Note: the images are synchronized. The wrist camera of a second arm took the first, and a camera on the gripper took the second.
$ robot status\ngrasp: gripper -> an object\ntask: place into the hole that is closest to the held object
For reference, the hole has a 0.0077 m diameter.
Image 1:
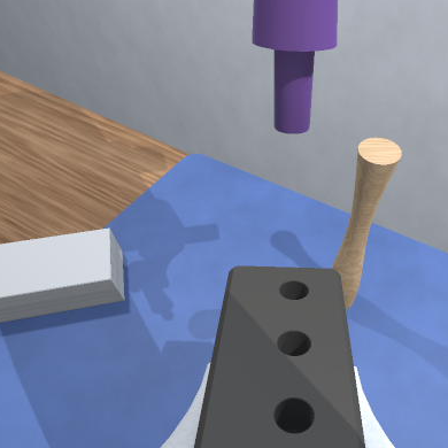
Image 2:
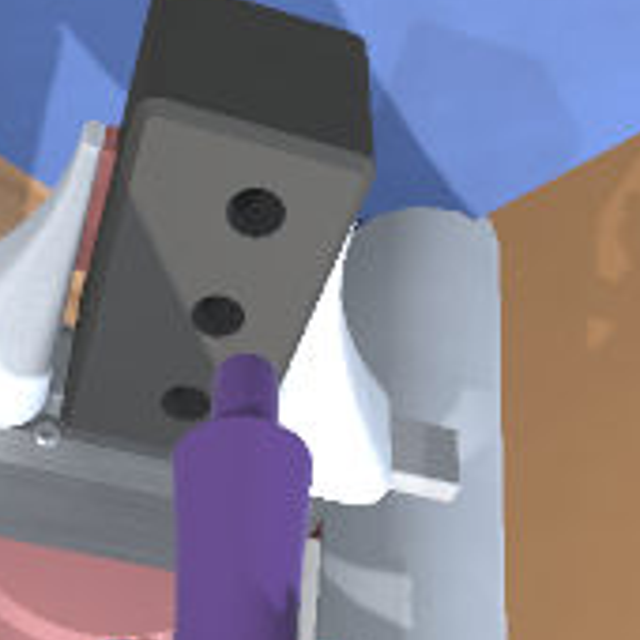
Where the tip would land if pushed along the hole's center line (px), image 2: (253, 175)
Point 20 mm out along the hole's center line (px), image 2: (252, 313)
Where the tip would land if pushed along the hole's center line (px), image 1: (286, 276)
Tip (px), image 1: (291, 127)

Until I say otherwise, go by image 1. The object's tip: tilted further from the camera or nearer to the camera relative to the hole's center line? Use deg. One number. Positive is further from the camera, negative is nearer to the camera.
0

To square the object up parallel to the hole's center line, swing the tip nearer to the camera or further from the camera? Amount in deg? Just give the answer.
0 degrees
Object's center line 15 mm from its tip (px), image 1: (294, 29)
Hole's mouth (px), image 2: (255, 213)

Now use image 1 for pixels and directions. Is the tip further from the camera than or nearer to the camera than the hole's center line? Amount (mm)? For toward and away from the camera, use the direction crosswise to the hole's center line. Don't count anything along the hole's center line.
Further, 5.6 mm

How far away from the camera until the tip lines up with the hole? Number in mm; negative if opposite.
-5.6
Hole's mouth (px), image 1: (294, 289)
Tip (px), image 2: (246, 376)
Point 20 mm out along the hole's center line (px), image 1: (297, 221)
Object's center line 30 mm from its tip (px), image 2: (237, 598)
